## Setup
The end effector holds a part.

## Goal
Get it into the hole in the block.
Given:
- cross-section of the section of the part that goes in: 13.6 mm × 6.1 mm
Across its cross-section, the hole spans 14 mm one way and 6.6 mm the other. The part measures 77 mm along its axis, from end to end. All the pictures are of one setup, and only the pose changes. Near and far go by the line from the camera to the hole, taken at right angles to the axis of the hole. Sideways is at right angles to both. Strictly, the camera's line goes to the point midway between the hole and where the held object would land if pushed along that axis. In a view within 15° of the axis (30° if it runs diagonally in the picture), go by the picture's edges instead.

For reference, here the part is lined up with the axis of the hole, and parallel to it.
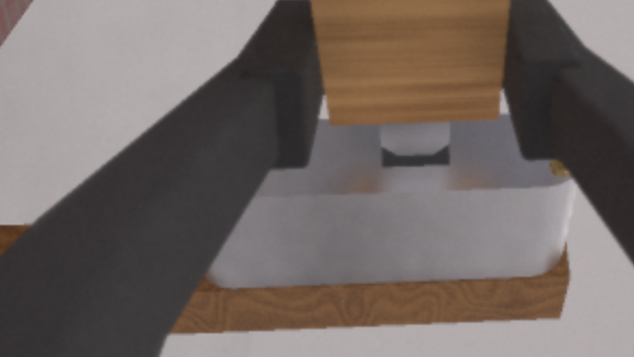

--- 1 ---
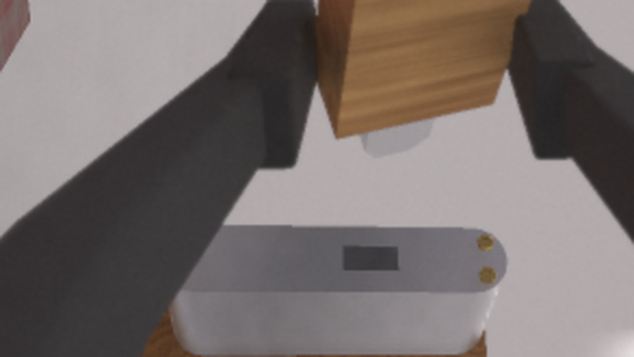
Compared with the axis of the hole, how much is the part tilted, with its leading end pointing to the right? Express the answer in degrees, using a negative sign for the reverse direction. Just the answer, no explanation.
-2
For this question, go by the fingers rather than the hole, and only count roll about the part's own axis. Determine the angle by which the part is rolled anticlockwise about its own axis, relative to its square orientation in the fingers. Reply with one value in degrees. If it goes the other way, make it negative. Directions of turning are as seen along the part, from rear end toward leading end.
17
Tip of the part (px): [389, 148]
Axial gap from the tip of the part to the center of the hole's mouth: 60.0 mm

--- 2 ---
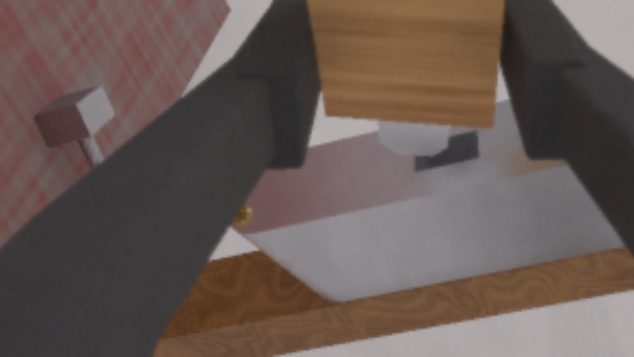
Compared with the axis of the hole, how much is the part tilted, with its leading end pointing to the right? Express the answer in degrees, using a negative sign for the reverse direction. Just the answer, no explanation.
-19
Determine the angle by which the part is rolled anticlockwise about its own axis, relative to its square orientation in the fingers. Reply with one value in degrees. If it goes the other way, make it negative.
-7
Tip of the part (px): [415, 148]
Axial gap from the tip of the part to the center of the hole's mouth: 3.3 mm

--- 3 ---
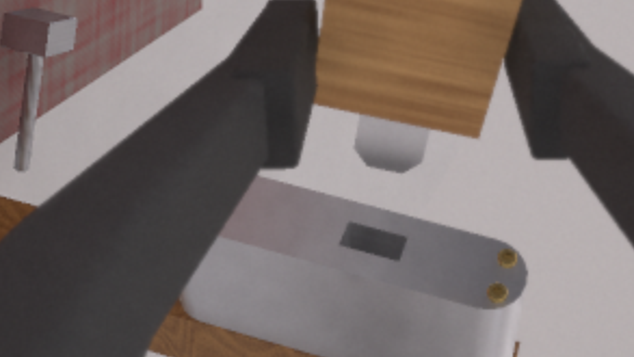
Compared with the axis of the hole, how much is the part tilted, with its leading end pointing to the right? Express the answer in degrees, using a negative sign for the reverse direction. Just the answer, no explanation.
-7
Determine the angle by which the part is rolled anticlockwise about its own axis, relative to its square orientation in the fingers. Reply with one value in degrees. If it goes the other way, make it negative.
-10
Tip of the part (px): [386, 164]
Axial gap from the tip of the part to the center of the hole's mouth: 29.5 mm

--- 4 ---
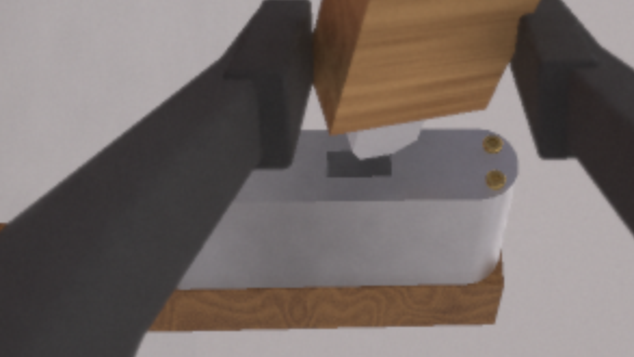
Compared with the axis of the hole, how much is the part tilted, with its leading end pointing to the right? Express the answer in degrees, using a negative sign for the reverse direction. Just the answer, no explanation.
-11
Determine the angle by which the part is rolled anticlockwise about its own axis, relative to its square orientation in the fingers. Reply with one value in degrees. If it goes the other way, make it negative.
17
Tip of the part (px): [374, 149]
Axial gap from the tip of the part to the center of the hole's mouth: 14.4 mm

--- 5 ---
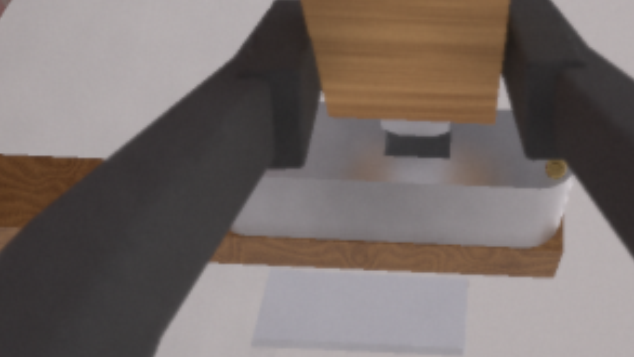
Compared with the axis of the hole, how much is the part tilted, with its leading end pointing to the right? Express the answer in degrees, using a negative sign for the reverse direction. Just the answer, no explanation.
0
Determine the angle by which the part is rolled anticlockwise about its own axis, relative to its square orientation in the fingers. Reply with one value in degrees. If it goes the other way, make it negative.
-5
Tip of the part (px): [417, 128]
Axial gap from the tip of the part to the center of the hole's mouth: 7.9 mm

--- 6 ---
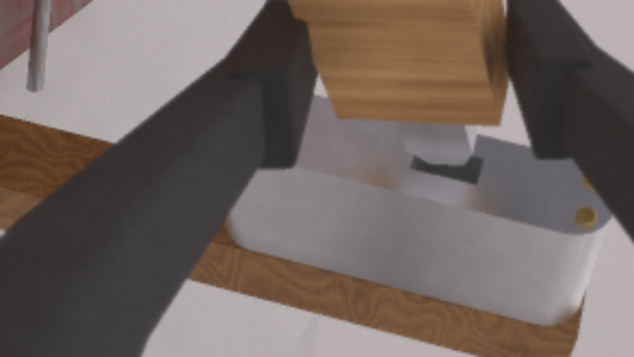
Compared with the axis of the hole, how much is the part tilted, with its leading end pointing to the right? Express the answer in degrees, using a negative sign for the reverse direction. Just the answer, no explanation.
14
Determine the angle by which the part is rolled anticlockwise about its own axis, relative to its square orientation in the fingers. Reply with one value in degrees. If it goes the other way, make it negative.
-14
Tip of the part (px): [447, 158]
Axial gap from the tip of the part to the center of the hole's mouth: 2.3 mm

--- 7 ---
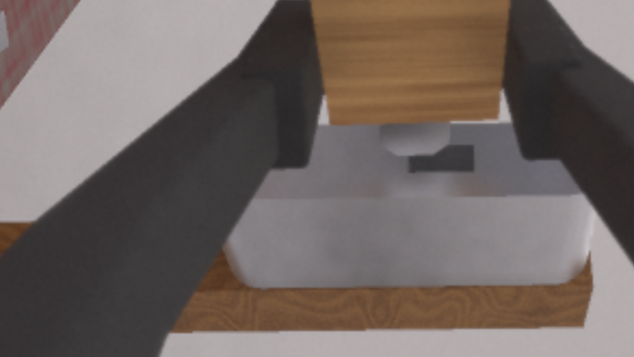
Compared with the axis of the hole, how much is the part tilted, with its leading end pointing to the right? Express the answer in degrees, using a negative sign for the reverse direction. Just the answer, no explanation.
-1
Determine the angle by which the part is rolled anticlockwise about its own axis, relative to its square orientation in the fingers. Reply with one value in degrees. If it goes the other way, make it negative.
0
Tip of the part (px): [415, 148]
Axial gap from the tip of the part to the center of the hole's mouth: 6.1 mm
